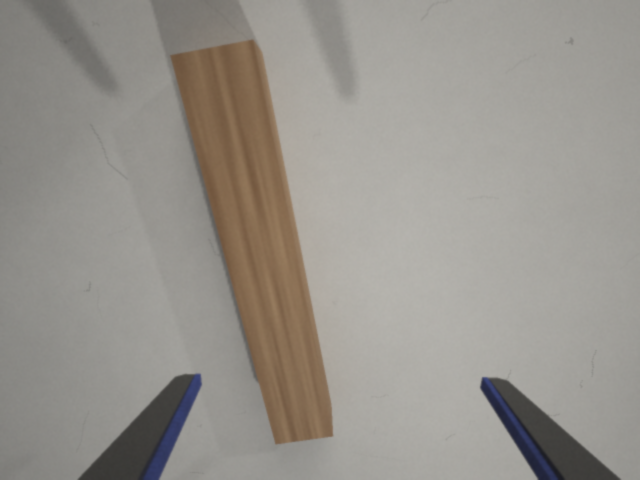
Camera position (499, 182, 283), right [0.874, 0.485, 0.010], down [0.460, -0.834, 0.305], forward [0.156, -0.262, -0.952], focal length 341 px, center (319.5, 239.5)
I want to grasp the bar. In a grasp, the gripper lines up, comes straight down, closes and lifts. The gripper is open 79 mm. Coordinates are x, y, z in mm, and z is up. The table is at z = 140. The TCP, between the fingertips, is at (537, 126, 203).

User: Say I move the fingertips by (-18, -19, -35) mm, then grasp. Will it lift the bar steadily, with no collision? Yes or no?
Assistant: No

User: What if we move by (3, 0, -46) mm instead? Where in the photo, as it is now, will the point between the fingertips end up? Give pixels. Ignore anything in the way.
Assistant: (341, 306)

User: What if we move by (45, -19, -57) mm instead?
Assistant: (395, 363)

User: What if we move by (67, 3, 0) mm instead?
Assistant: (532, 457)

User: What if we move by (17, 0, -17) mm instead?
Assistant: (381, 364)
